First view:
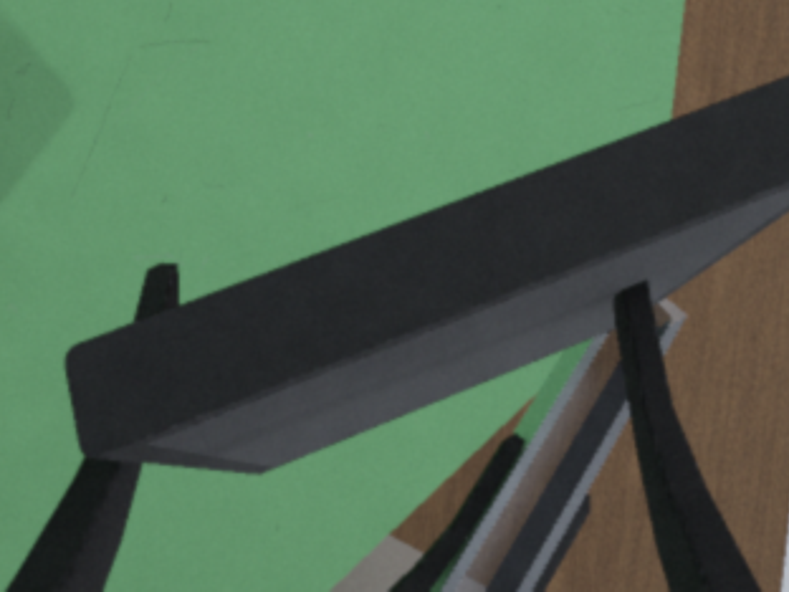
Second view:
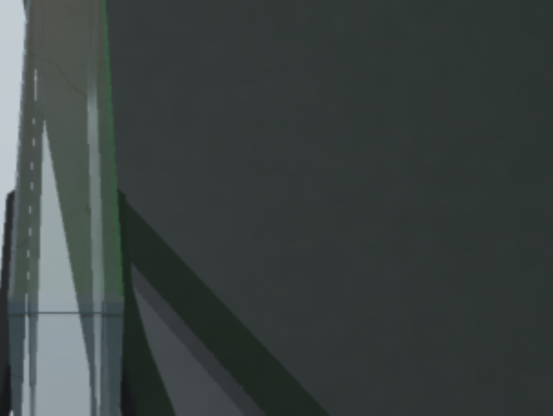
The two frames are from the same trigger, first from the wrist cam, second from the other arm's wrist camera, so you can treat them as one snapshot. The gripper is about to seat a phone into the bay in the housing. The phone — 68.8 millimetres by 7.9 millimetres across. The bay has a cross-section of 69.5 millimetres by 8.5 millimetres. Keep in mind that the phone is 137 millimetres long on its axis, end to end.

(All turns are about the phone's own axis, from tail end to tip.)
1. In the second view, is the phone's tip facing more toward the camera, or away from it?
Toward

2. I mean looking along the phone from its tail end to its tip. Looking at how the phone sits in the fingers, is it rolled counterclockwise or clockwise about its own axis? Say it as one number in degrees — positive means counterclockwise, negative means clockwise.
21

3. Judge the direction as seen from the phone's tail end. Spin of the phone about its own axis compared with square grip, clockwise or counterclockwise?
Counterclockwise

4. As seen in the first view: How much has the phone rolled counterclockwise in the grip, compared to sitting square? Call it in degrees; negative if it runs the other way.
21

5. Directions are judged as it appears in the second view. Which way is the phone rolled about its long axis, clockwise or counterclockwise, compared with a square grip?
Clockwise
